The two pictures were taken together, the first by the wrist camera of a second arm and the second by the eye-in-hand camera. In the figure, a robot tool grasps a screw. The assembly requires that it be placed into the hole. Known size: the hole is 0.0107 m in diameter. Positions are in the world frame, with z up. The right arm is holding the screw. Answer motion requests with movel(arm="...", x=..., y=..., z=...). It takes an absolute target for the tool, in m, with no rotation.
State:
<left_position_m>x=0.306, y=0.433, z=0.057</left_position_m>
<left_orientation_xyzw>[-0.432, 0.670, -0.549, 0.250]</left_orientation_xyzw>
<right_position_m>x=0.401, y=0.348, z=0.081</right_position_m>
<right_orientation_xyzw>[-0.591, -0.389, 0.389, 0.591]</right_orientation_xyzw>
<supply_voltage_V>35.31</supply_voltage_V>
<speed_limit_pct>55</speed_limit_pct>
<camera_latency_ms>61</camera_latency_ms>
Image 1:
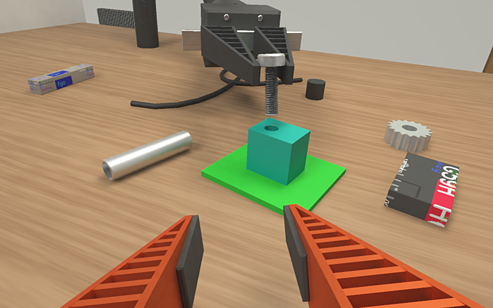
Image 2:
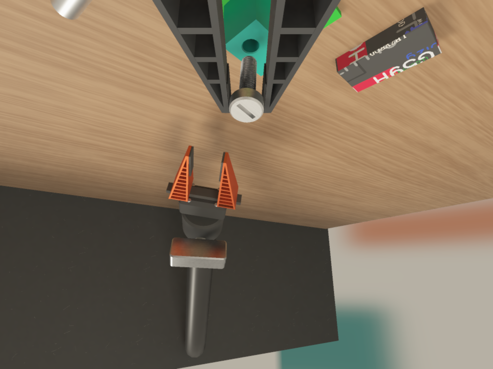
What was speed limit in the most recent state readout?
55%
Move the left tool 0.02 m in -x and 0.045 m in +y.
movel(arm="left", x=0.286, y=0.478, z=0.057)
